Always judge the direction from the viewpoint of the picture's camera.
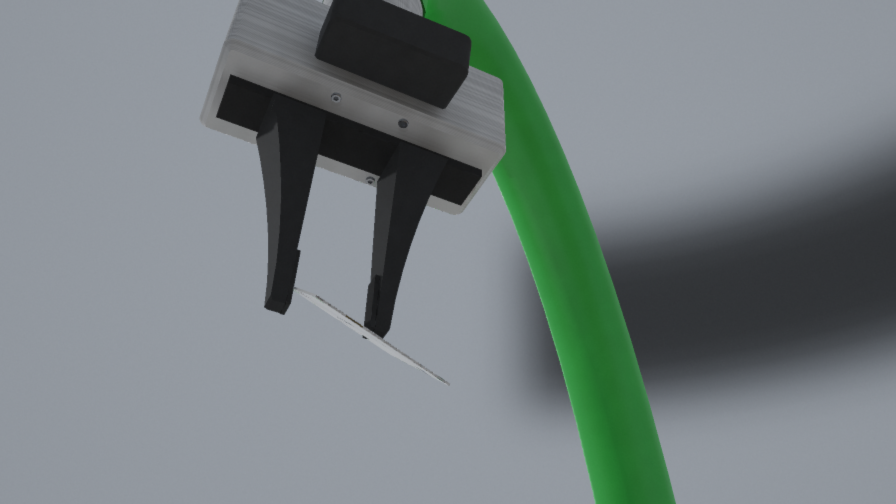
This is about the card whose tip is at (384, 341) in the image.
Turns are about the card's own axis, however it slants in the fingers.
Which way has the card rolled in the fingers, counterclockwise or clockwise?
Clockwise
